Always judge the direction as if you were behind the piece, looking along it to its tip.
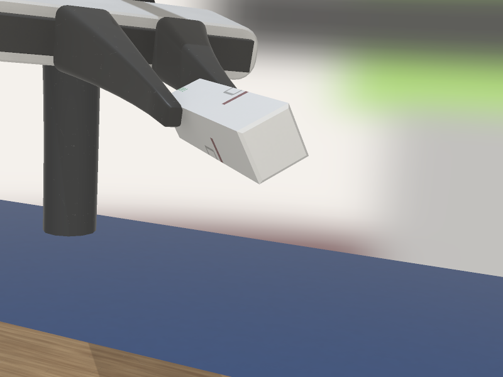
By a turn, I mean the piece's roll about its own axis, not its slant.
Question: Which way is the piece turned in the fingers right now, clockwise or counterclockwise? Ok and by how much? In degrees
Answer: clockwise, 30°
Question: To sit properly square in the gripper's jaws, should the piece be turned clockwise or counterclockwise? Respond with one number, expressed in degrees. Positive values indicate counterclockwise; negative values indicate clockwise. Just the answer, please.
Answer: 30
